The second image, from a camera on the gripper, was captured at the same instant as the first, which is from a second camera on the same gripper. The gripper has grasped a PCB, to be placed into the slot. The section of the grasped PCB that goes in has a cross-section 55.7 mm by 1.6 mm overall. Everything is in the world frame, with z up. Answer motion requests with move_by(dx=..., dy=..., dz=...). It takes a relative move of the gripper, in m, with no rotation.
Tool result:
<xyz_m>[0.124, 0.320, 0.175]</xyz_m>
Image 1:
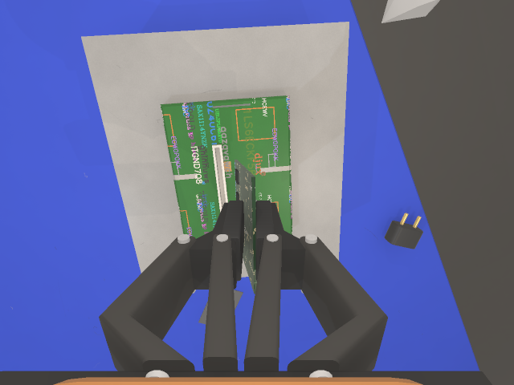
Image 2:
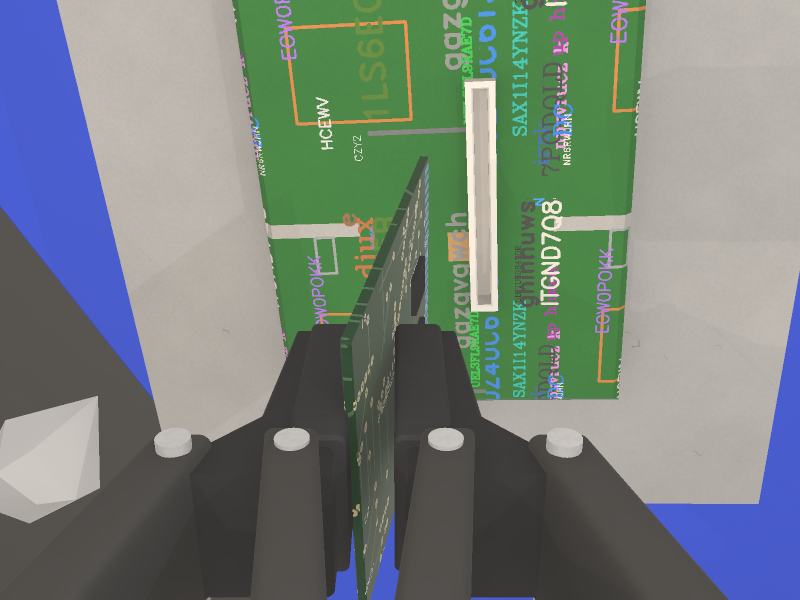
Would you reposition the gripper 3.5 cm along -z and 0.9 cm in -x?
move_by(dx=-0.009, dy=0.000, dz=-0.035)
